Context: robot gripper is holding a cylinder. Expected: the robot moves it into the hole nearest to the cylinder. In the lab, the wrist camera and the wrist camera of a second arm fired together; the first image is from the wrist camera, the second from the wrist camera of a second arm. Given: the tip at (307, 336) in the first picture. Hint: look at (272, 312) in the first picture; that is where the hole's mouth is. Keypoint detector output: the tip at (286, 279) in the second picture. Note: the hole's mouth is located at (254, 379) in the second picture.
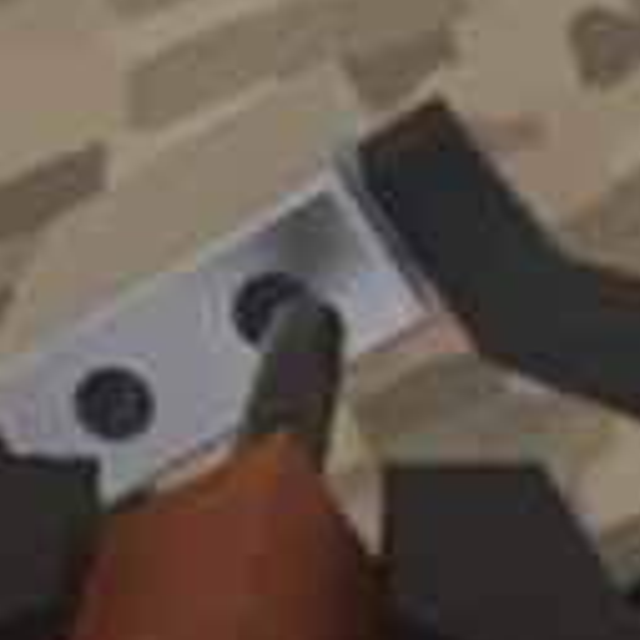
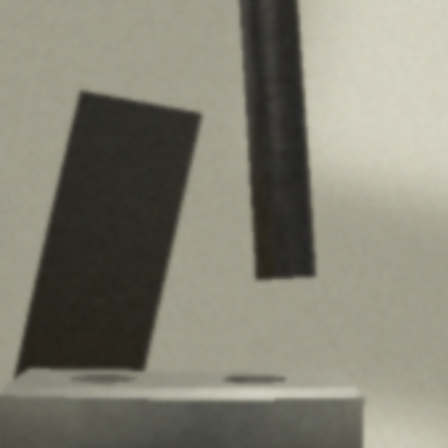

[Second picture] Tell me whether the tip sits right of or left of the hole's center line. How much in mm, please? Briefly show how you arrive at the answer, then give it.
Tip at (286, 279), hole at (254, 379)
Gap along the axis ≈ 10.8 mm
Pushed straight in, it lands at (286, 379)
Its miss has a component of 31.9 px right
Scale that way ≈ 9.33 px/mm
Offset = 31.9 / 9.33 = 3.4 mm
=> 3.4 mm right

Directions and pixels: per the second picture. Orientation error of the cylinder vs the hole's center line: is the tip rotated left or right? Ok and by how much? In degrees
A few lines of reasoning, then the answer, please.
Tip at (286, 279)
20 mm back along its center line: (274, 94)
If it were straight, that would be at (285, 92)
The difference has a component of 10.3 px left
At about 9.23 px/mm, that's 10.3 / 9.23 = 1.1 mm
Its rear end leans asin(1.1 / 20) = 3° that way, so its tip points right
=> 3° right
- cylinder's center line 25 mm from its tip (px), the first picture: (279, 453)
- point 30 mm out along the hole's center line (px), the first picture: (261, 444)
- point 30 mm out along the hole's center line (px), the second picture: (253, 100)
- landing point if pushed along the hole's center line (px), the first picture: (308, 295)

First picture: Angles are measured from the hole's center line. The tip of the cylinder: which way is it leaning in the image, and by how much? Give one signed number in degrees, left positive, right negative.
-4°

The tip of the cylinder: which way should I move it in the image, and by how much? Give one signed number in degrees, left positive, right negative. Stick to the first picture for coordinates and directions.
4°

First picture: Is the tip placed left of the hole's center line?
no

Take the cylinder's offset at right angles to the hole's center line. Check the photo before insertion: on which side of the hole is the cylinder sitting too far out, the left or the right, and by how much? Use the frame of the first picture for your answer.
The right, 3.0 mm

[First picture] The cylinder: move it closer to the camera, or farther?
Farther
